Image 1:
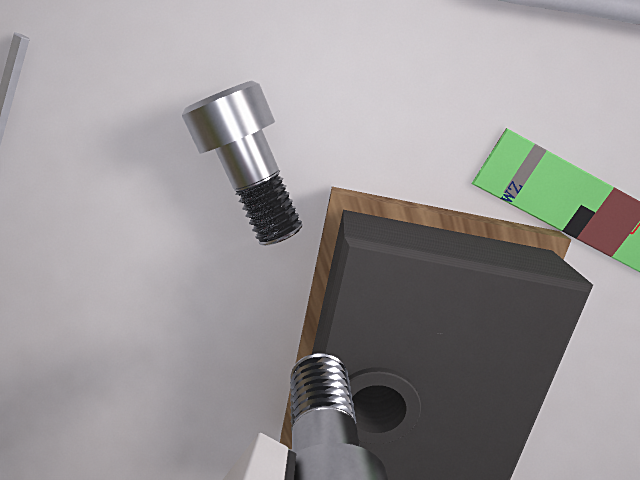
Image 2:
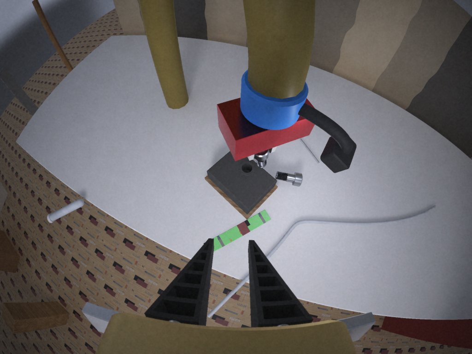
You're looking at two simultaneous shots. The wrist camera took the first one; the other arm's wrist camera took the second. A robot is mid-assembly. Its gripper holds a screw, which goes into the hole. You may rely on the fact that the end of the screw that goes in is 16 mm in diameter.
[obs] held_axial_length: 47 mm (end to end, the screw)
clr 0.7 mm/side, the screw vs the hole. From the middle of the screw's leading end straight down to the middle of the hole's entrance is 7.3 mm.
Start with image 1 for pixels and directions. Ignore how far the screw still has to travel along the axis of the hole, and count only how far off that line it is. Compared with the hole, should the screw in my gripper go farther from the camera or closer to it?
It should go farther from the camera.

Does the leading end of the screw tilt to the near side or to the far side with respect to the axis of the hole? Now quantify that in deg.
Near side, 7 degrees

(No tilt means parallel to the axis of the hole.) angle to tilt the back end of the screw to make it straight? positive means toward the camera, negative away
+7°

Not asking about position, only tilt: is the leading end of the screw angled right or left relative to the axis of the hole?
Left

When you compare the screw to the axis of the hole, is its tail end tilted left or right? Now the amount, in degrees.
Right, 5 degrees
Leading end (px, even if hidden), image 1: x=318, y=373
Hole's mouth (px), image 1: x=377, y=409
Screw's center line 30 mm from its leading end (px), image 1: x=328, y=469
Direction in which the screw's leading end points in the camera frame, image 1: [-0.07, -0.45, 0.89]
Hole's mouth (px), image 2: x=246, y=168
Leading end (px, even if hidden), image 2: x=261, y=163
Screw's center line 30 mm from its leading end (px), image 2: x=261, y=154
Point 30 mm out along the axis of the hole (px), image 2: x=248, y=159
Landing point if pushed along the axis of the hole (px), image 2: x=261, y=165
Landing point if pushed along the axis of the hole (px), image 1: x=319, y=358

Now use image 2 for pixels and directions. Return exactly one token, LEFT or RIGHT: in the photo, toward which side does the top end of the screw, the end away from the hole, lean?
LEFT

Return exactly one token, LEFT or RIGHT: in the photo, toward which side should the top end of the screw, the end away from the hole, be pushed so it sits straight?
RIGHT
